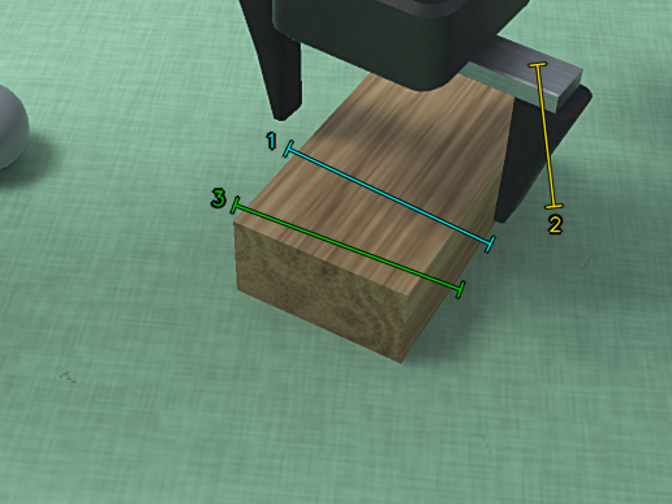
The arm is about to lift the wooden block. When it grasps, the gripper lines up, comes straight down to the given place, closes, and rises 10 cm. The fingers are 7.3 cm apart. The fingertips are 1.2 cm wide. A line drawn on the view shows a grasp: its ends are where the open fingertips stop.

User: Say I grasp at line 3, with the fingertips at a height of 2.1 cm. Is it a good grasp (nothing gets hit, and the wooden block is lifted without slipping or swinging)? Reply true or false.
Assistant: true
